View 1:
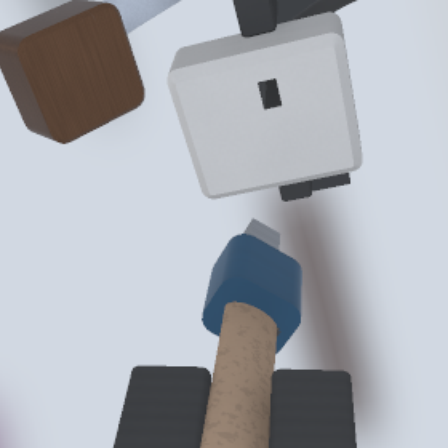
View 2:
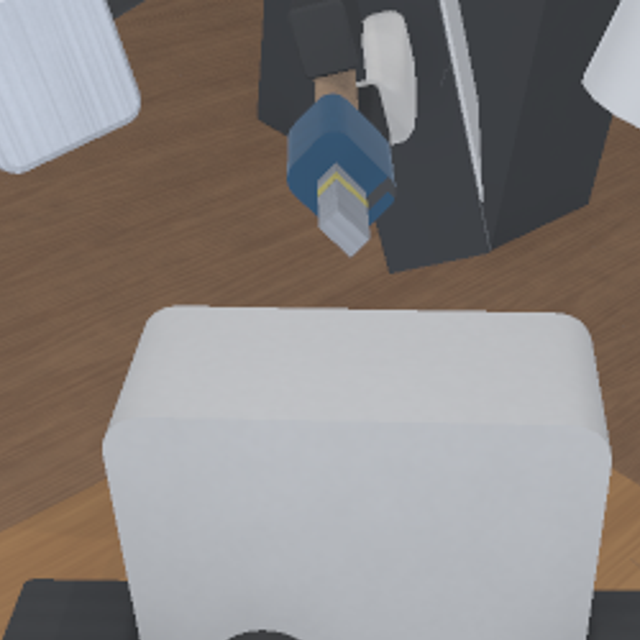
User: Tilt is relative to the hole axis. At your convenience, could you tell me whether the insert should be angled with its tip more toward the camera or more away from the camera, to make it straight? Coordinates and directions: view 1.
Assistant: Toward

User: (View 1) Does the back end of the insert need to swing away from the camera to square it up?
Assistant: Yes

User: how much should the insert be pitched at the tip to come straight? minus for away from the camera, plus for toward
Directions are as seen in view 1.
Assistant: +4.8°

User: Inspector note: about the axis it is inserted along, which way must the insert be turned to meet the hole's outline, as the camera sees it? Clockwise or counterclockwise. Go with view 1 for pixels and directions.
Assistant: clockwise

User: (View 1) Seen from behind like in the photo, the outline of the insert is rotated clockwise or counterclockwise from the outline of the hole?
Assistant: counterclockwise

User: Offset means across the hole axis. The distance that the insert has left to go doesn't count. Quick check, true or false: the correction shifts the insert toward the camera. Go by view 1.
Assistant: True

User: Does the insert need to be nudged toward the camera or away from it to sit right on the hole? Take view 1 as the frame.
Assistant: Toward it

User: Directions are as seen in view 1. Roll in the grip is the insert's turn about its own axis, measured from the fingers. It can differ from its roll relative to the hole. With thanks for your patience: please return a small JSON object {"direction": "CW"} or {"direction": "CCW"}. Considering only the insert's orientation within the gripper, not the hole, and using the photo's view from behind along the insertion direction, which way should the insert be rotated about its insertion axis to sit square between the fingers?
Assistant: {"direction": "CCW"}

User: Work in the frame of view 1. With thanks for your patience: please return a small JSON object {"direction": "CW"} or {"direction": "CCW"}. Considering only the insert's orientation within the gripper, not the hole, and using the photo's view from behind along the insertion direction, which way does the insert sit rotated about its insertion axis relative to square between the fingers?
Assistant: {"direction": "CW"}
